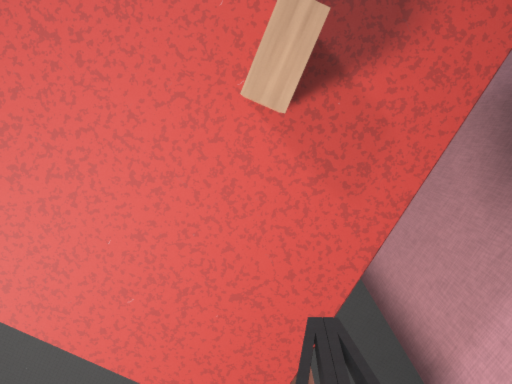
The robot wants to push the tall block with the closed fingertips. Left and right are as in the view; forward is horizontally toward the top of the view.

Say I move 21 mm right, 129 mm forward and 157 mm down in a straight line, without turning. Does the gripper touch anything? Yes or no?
Yes
